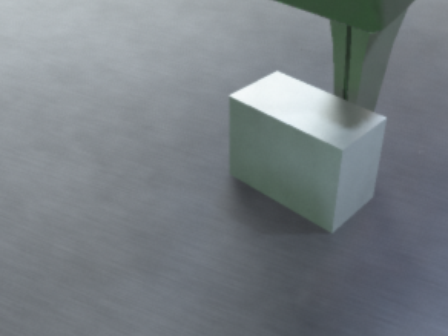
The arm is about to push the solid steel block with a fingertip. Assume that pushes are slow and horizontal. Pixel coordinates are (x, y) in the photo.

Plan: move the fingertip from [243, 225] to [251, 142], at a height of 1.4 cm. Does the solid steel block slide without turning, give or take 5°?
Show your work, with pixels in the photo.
In the photo, it goes mostly up.
The center of mass is at [303, 147]. Projected to the push's height, it's at [302, 160].
The push's line passes left of the center of mass.
Pushing up, left of the center of mass, turns it clockwise.
Answer: No
